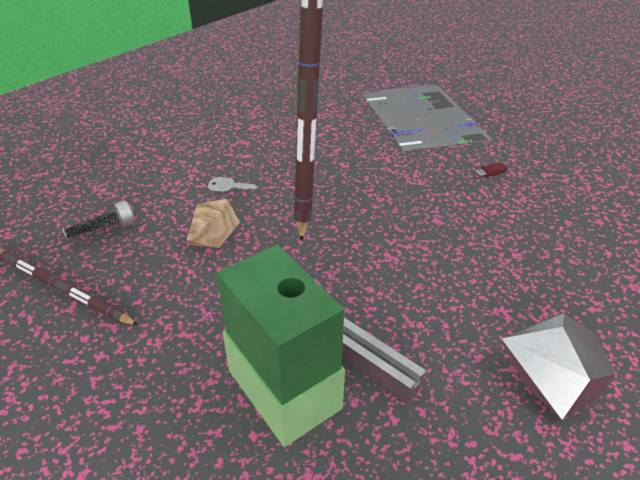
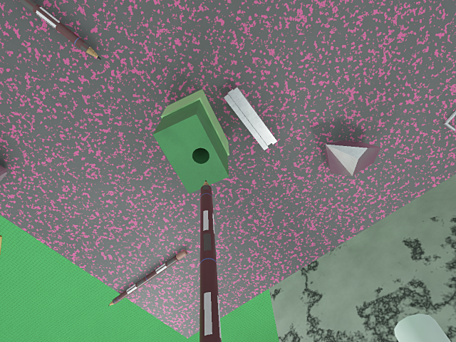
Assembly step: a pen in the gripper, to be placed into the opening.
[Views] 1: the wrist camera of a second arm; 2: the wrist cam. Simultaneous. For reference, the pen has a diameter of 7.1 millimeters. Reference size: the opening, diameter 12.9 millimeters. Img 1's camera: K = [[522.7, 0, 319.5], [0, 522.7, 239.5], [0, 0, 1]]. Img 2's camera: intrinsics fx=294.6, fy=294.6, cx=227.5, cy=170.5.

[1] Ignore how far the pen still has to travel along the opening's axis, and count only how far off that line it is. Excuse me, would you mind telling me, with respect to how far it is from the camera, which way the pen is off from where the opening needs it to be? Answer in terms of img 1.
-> Too near the camera

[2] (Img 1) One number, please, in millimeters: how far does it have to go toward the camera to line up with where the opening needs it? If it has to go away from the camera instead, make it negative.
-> -3 mm

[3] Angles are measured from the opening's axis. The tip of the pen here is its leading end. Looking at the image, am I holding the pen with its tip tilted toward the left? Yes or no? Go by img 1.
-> Yes

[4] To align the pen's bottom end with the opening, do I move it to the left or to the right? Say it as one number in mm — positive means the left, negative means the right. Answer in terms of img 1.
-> 5

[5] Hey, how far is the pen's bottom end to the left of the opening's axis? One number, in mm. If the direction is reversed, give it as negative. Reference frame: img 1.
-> -5

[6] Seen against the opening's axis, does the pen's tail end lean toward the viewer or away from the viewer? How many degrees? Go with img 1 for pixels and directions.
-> 1° away
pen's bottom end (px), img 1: (301, 240)
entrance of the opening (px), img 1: (291, 287)
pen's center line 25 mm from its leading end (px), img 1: (303, 190)
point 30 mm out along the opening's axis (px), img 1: (289, 237)
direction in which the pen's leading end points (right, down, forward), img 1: [-0.05, 0.77, 0.63]
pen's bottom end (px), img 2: (205, 180)
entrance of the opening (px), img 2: (200, 156)
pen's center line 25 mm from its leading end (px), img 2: (206, 201)
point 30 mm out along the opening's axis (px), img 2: (198, 174)
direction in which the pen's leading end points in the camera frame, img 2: [-0.08, -0.44, 0.89]
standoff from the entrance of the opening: 31 mm
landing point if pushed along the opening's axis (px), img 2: (207, 160)
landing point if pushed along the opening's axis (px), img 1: (302, 292)

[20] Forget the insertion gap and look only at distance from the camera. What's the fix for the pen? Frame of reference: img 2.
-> Move it toward the camera.

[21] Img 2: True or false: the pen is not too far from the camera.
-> False
